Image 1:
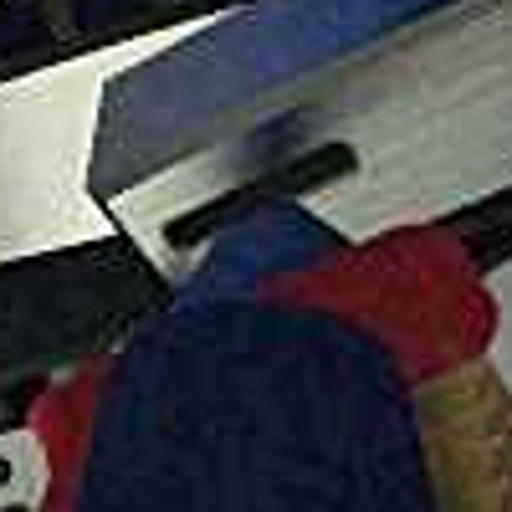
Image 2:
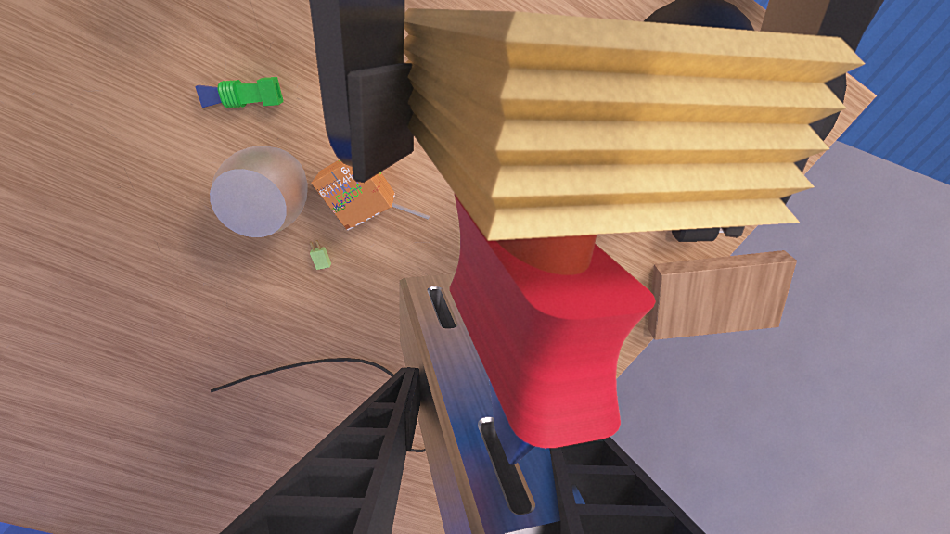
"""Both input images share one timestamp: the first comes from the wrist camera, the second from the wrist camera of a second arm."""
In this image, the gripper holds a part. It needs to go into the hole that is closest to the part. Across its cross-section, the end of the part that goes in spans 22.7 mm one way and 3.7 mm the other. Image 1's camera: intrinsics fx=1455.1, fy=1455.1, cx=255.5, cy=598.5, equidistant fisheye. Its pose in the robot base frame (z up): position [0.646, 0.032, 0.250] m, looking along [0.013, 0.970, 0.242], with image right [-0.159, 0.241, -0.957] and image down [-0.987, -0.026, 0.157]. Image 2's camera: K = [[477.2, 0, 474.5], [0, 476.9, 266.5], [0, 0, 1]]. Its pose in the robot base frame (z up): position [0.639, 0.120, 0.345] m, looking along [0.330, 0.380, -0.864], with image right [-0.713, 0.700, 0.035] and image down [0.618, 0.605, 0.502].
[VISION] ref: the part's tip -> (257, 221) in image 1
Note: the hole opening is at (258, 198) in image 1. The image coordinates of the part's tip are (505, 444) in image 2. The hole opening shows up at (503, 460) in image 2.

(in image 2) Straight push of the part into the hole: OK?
Yes. It's lined up and straight, so slide it straight in.
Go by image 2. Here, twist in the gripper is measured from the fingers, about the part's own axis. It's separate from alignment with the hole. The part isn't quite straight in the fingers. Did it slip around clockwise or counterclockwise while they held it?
It slipped around counterclockwise, 30 degrees.
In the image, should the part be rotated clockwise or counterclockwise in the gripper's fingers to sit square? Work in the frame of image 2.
clockwise
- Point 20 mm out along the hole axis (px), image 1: (259, 306)
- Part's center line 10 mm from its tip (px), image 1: (257, 275)
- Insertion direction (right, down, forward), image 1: [0.00, -0.75, 0.67]
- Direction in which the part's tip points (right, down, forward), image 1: [0.00, -0.75, 0.66]
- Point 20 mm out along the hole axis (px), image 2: (513, 385)
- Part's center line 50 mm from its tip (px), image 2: (537, 209)
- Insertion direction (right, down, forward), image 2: [-0.06, 0.88, 0.46]
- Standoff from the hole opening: 5 mm
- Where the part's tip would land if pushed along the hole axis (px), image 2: (503, 461)
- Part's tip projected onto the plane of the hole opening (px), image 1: (257, 197)
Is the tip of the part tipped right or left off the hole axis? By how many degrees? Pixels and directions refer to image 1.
0 degrees
